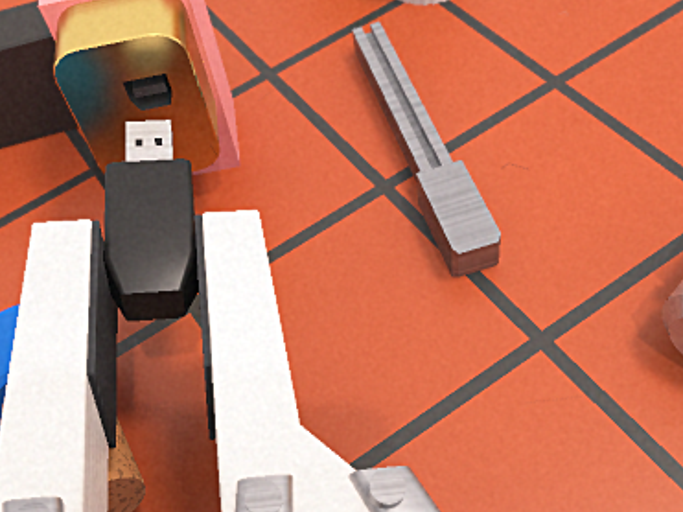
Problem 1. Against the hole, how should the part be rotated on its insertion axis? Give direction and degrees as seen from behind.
Anticlockwise 12°
